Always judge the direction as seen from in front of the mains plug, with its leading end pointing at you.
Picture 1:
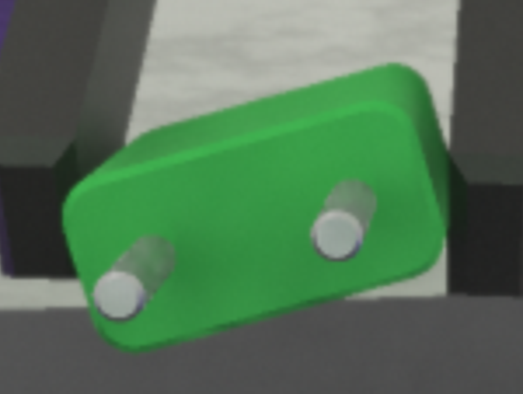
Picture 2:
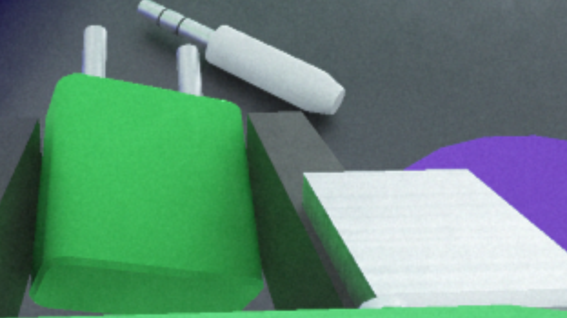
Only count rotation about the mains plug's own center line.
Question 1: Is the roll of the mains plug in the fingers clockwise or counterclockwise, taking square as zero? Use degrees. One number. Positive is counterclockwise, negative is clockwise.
18
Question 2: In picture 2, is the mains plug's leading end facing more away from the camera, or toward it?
away
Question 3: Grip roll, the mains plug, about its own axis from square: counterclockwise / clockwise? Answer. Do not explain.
counterclockwise
